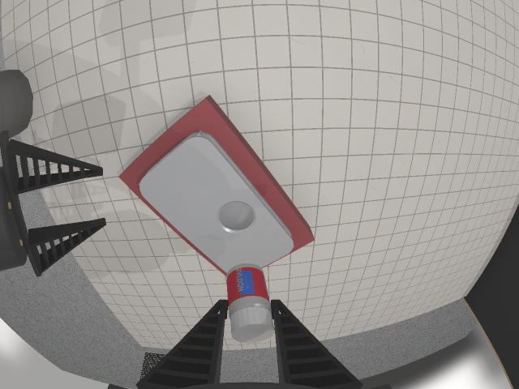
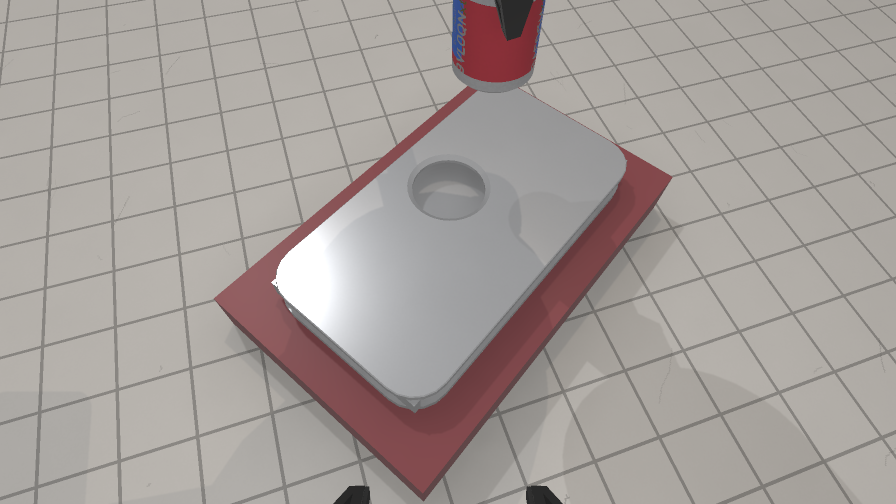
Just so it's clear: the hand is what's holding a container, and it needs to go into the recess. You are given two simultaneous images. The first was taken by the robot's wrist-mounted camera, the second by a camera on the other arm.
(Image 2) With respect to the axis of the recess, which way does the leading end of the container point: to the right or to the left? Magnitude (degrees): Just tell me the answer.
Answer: 2° right

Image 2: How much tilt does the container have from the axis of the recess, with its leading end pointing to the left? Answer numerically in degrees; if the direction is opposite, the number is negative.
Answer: -2
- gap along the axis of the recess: 51.4 mm

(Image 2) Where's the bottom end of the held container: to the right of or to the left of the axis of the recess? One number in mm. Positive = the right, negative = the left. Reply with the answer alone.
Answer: 12.2

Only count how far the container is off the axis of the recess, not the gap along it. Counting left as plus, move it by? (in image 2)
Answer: 12.2 mm
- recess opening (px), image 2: (448, 186)
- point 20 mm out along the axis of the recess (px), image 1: (236, 232)

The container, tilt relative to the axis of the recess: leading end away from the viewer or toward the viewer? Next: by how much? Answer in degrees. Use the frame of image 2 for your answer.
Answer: 4° toward
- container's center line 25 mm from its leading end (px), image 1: (248, 301)
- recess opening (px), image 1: (236, 217)
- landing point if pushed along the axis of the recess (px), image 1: (243, 231)
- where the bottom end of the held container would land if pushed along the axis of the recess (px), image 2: (479, 168)

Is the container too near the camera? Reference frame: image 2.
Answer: No
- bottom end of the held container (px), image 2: (492, 70)
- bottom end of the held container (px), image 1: (244, 274)
